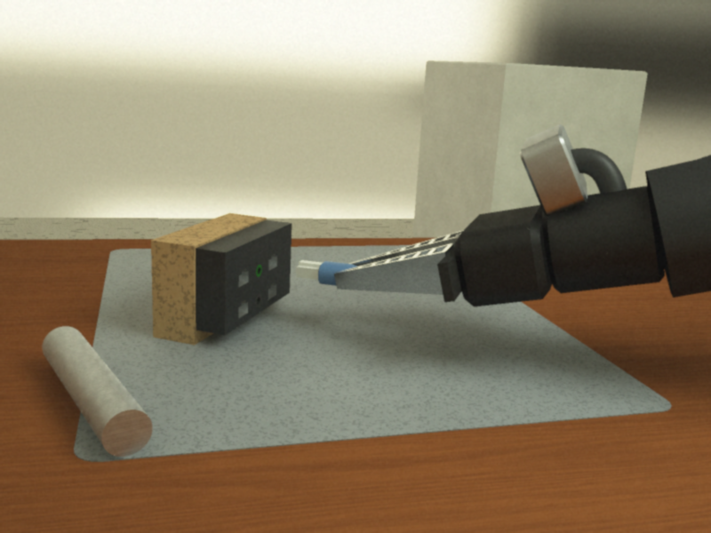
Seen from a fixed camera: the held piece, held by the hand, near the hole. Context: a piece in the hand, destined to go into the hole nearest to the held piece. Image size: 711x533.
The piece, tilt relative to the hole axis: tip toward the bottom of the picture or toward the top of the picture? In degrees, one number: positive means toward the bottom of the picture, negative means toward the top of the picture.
1
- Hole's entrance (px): (273, 263)
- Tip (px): (299, 269)
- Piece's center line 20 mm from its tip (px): (329, 273)
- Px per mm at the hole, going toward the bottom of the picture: 1.6
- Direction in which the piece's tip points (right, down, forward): [-0.96, -0.11, 0.27]
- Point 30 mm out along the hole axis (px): (317, 269)
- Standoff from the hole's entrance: 18 mm
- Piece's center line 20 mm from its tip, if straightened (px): (329, 274)
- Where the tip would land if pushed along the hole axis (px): (273, 265)
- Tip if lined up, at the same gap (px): (299, 267)
